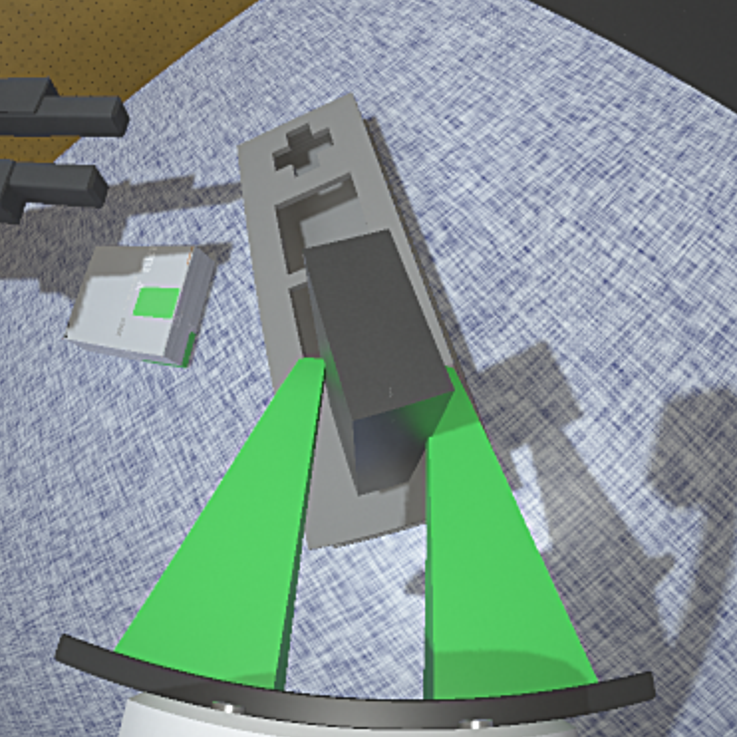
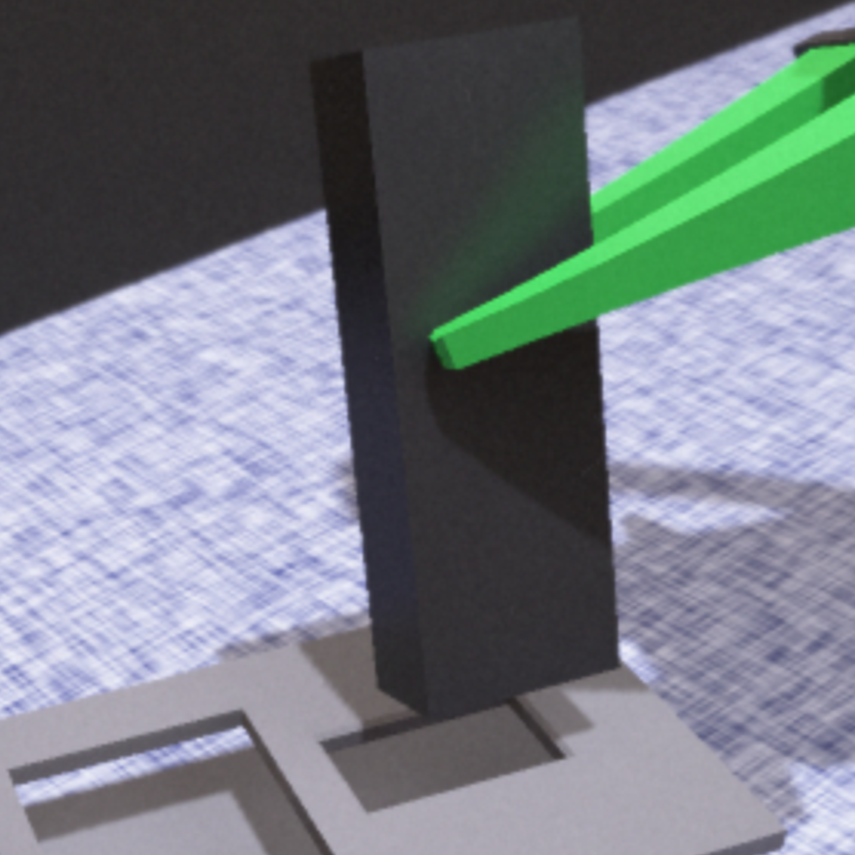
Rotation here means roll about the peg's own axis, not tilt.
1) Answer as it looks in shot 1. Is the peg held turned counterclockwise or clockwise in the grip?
counterclockwise
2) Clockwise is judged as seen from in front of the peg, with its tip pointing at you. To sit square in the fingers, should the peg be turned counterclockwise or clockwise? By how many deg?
counterclockwise, 21 degrees
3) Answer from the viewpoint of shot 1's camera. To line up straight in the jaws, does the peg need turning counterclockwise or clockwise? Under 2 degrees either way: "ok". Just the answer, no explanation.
clockwise
